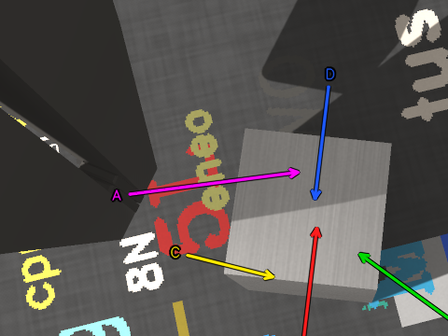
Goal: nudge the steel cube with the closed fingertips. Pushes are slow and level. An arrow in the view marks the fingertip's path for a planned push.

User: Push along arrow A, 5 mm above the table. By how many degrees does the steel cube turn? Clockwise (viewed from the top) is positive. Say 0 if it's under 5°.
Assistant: 24
